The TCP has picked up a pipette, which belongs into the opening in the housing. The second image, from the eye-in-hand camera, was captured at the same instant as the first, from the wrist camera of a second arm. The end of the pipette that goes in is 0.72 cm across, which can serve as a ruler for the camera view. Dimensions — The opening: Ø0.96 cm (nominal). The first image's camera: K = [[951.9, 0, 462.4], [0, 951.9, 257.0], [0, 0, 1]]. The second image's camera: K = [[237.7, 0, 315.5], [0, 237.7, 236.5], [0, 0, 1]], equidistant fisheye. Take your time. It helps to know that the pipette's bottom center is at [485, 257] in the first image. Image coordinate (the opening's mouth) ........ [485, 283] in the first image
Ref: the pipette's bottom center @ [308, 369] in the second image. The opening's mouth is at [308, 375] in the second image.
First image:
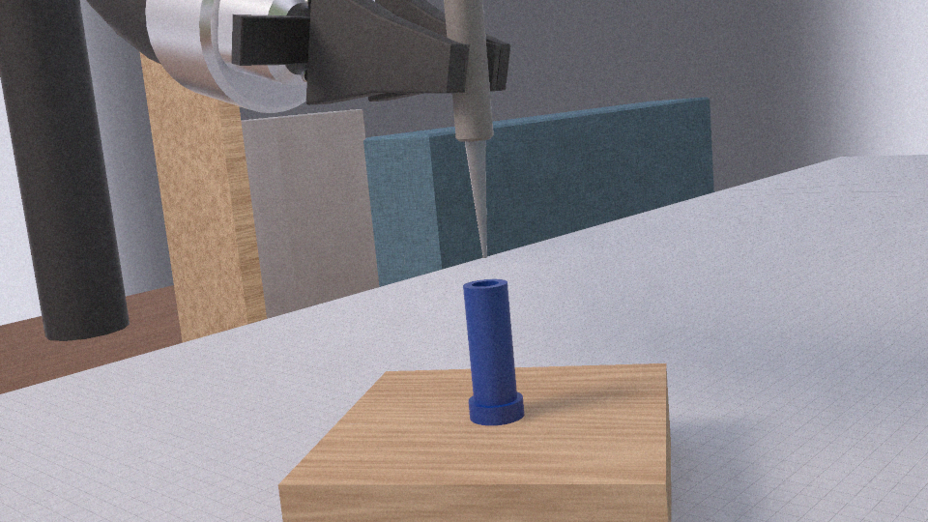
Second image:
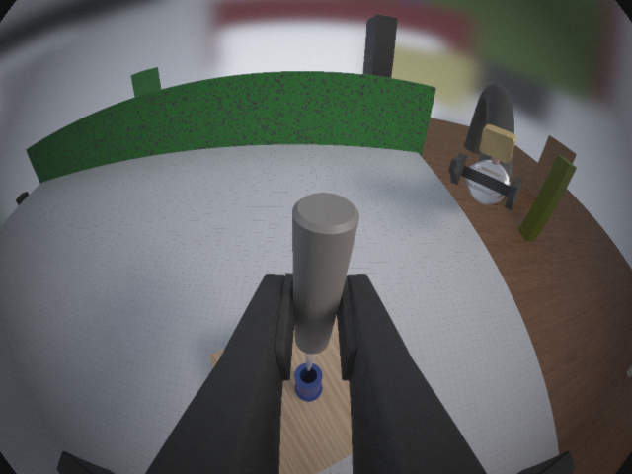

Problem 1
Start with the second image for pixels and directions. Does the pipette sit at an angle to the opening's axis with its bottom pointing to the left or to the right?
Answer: left
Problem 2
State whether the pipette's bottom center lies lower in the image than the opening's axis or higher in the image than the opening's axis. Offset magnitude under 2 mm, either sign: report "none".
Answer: none
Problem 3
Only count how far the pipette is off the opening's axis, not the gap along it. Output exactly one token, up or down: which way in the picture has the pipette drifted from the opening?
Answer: up
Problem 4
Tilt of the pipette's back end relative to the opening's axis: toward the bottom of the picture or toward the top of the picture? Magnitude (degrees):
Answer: up, 2°
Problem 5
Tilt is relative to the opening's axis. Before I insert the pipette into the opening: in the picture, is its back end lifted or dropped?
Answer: Lifted
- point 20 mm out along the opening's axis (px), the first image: [480, 227]
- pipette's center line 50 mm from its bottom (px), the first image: [472, 114]
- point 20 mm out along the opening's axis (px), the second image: [308, 366]
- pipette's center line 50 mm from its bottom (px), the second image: [313, 329]
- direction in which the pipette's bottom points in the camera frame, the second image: [-0.06, 0.75, 0.66]
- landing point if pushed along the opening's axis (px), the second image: [308, 373]
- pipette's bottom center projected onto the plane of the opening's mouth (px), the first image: [487, 284]
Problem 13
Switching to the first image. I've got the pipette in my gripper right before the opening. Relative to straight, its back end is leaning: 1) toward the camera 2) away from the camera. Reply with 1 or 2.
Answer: 1
